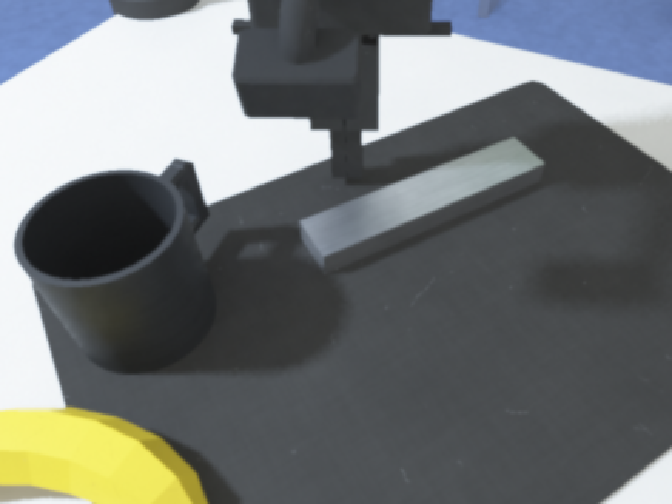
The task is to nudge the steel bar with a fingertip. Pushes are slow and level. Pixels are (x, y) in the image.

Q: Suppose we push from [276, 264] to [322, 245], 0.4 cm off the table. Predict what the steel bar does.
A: It slides along with almost no turn.

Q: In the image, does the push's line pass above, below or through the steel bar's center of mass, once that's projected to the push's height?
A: Through it

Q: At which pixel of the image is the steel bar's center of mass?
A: [427, 200]

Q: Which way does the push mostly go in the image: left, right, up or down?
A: right
